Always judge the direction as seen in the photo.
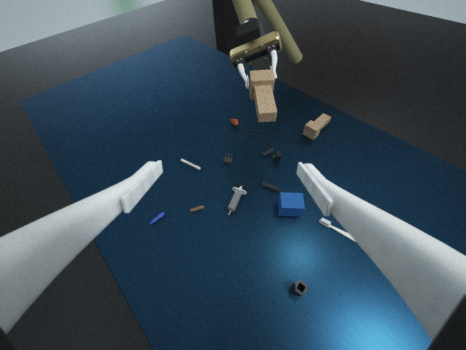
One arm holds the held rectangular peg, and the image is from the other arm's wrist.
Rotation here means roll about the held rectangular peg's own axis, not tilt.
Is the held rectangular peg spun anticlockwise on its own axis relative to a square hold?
no
